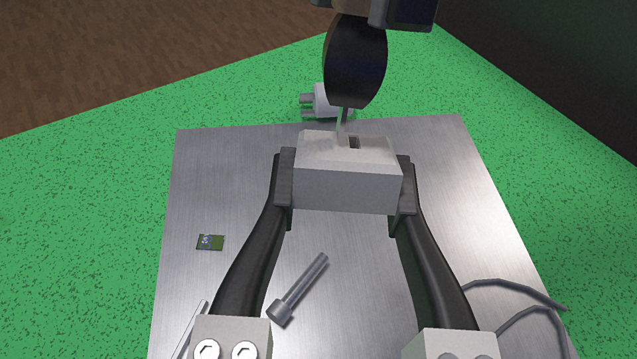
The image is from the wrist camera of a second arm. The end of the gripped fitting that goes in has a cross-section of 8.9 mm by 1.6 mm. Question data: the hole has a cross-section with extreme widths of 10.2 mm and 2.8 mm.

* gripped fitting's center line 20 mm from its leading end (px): (350, 71)
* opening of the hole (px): (353, 141)
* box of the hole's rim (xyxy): [348, 135, 359, 148]
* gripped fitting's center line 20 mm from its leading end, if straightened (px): (345, 70)
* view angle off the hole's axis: 67.5 degrees
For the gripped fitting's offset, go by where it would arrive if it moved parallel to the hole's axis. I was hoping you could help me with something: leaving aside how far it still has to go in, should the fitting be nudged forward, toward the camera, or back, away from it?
back
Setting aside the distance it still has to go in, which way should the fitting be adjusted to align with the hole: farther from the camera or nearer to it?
Farther
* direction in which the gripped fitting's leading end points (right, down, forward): [-0.14, 0.86, 0.48]
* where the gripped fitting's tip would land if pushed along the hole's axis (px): (338, 142)
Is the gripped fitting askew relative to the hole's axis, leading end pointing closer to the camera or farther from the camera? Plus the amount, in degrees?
0.1 degrees farther
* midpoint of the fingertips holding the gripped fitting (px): (364, 17)
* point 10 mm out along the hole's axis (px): (357, 111)
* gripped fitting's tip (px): (338, 134)
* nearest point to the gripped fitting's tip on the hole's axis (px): (354, 133)
